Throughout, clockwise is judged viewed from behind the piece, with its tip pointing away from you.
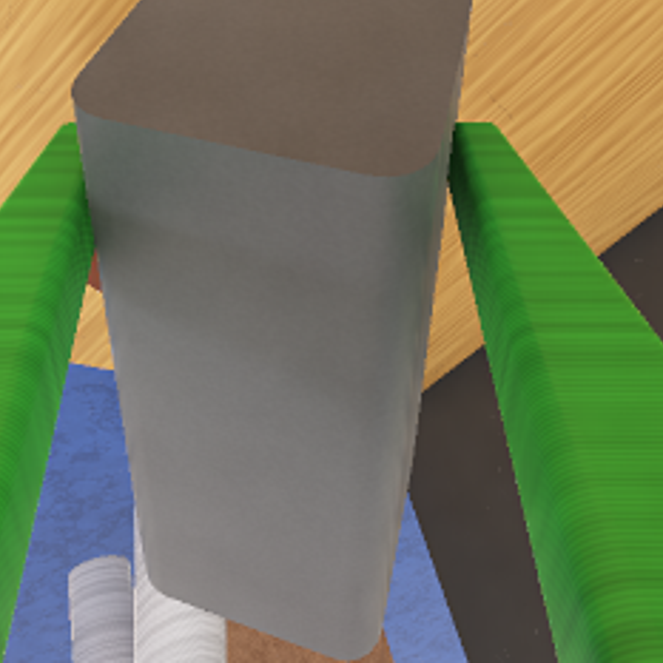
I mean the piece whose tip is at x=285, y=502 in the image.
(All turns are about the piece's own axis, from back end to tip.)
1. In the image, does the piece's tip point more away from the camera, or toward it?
Away
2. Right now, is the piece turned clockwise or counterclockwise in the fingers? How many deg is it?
17° clockwise
